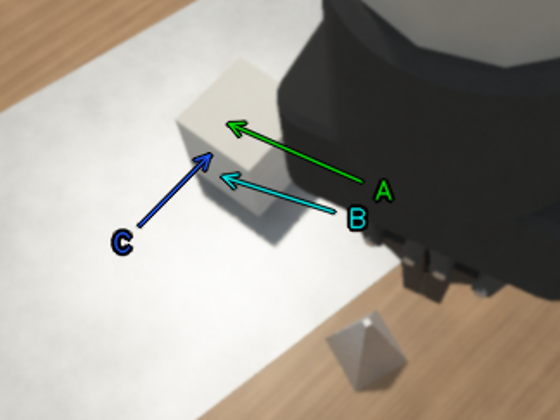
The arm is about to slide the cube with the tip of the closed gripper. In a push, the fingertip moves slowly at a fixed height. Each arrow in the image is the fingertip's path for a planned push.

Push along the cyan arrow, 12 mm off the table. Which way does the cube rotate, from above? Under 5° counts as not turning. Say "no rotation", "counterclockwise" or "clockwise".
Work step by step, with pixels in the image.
The push goes from (333, 211) to (223, 176).
In the image, it goes mostly left.
The center of mass is at (249, 137). Projected to the push's height, it's at (252, 150).
The push's line passes below the center of mass.
Pushing left, below the center of mass, turns it clockwise.
Answer: clockwise
